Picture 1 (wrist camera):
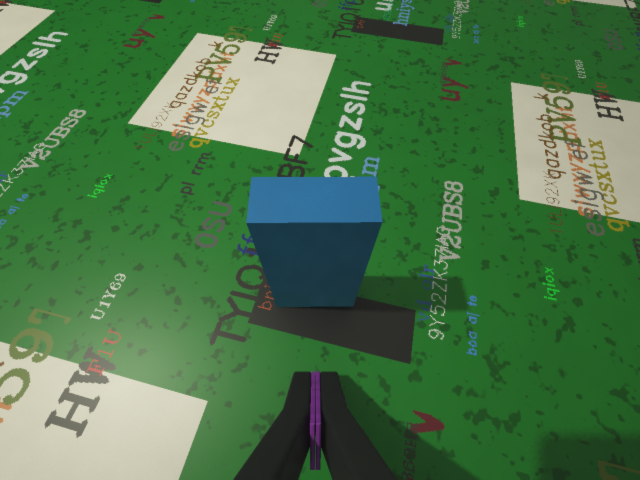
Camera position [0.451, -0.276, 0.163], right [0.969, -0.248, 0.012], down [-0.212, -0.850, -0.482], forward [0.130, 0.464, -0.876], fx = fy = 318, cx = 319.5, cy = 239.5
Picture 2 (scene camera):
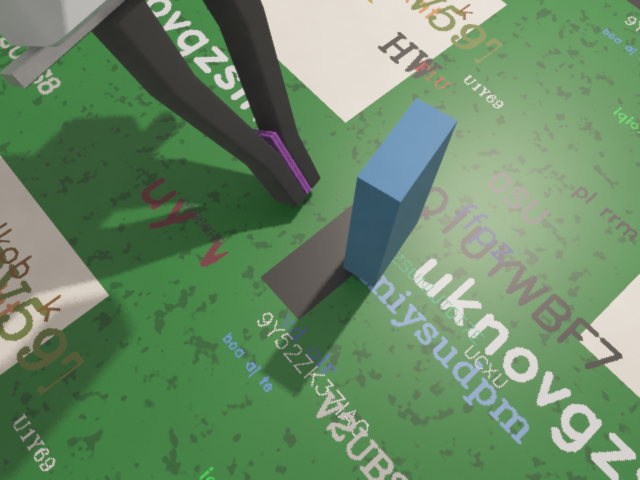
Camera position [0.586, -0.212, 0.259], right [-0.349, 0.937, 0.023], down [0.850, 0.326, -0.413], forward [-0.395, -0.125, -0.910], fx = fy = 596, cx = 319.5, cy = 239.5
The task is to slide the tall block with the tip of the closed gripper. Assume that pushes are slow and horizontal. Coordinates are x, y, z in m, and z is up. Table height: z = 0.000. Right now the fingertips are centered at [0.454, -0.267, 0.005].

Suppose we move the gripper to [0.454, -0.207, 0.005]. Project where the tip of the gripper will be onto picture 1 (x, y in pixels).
[289, 271]

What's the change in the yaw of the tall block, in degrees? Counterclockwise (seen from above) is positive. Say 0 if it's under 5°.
-40
